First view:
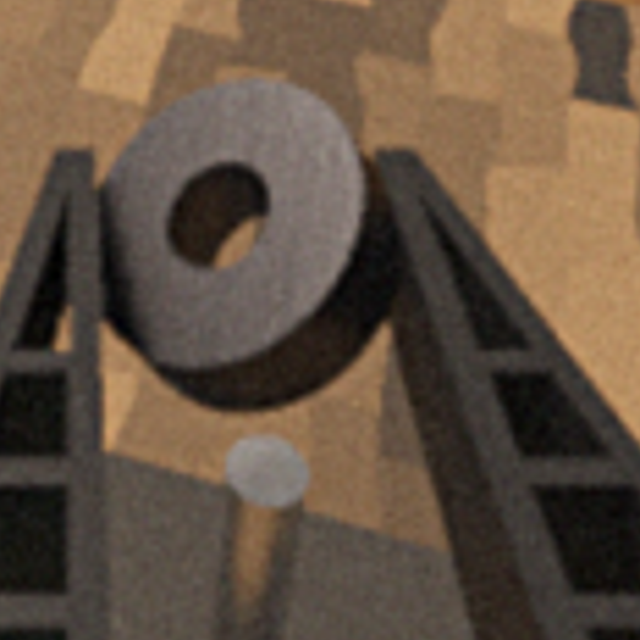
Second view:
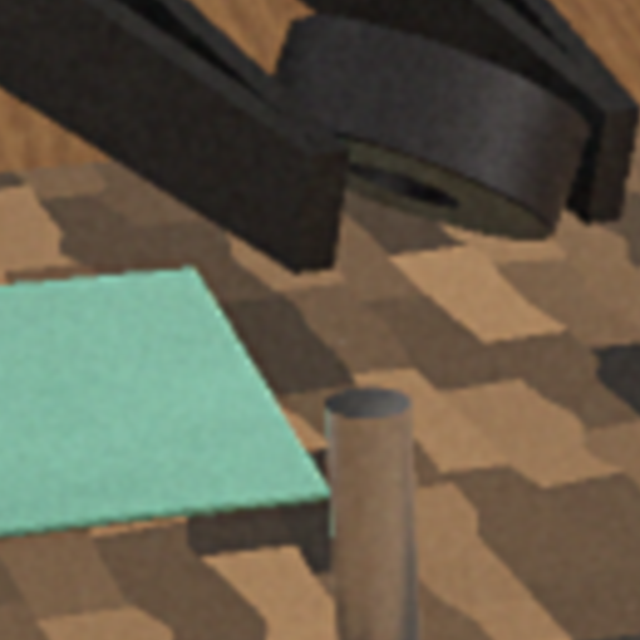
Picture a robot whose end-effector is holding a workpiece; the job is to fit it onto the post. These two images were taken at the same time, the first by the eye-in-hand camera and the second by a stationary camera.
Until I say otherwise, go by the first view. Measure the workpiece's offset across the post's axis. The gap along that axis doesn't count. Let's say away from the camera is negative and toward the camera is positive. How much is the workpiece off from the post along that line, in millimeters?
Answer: -3.5 mm
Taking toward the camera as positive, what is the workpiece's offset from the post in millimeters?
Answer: -3.5 mm
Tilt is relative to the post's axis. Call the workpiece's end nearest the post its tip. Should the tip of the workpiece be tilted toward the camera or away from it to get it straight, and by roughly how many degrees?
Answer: Toward the camera, 19.9°
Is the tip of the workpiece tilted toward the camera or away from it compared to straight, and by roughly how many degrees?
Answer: Away from the camera, 19.9°
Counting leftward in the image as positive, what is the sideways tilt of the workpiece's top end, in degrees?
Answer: 28.3°
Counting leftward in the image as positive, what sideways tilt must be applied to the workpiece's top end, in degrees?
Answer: -28.3°
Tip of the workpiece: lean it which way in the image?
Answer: Left
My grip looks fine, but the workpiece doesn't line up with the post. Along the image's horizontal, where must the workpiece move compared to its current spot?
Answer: To the right of it.
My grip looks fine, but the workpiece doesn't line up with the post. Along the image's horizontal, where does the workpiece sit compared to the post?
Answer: To the left of it.
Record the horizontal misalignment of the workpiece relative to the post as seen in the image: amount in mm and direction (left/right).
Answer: 2.2 mm left
